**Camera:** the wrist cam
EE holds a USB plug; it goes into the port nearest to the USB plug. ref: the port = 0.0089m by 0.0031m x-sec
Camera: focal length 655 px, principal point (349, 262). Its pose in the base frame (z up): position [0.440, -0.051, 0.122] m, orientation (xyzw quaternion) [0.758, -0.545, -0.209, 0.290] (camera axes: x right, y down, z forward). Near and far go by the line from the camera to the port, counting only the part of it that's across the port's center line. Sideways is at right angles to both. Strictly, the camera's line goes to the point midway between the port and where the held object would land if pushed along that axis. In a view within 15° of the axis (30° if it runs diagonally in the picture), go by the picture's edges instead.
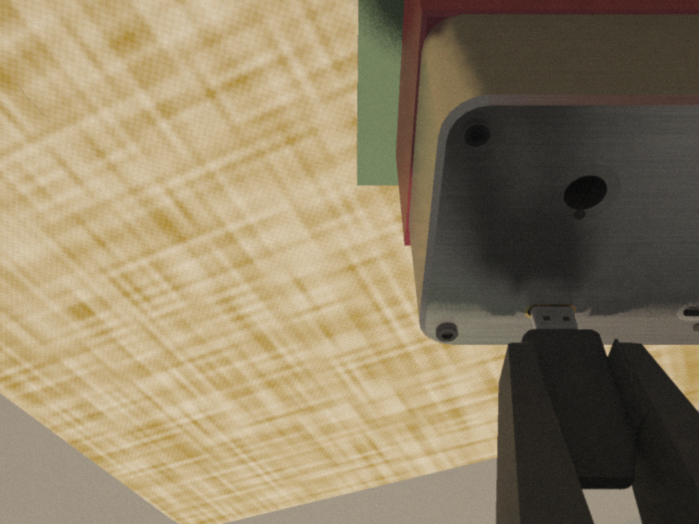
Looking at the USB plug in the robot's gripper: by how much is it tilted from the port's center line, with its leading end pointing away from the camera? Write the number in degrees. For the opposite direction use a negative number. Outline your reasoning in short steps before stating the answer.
Leading end at (551, 309)
30 mm back along its center line: (590, 449)
If it were straight, that would be at (594, 446)
The difference has a component of 3.0 px further from the camera
At about 3.36 px/mm, that's 3.0 / 3.36 = 0.9 mm
Its back end leans asin(0.9 / 30) = 2° that way, so its leading end points nearer to the camera
=> -2
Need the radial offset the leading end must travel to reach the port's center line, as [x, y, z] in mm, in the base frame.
[-0.6, -0.2, 0.0]
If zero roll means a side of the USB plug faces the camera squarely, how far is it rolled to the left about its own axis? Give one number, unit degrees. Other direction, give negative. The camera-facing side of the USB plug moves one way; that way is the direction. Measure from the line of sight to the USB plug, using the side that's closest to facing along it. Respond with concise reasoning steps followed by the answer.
Across its leading end, its midline runs from (530, 309) to (572, 309)
Square to the camera, that would run from (530, 314) to (572, 304)
So it's rolled about 22° to the right
=> -22
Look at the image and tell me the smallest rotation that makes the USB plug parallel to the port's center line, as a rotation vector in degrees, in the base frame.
[0, 2, 0]
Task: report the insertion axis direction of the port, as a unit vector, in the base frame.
[0.00, 0.00, -1.00]
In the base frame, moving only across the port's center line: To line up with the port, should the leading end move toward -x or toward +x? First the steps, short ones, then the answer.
Move to the right ≈ -0.3 mm, along [0.66, -0.75, 0.00]
Move further from the camera ≈ 0.6 mm, along [-0.75, -0.66, 0.00]
x: -0.3 × 0.66 + 0.6 × -0.75 = -0.6 mm
=> -x
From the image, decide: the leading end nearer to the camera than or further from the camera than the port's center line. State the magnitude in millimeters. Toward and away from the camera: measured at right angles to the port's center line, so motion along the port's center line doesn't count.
Nearer, 0.6 mm
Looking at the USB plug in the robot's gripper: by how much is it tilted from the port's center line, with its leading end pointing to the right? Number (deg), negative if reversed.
+1
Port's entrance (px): (550, 311)
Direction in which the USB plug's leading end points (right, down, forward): [0.01, -0.69, 0.72]
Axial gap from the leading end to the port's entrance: 0.2 mm
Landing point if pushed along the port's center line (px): (551, 308)
